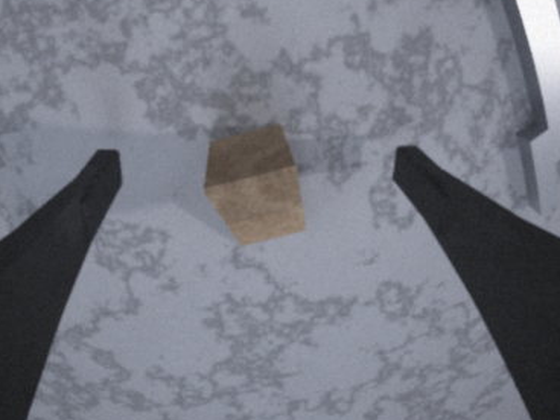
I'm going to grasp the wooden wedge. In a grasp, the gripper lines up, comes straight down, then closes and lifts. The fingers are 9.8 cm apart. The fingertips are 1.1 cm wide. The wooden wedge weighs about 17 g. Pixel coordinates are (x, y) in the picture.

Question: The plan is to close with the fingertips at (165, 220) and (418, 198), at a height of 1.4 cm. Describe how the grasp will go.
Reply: It's held firmly, and lifts cleanly.
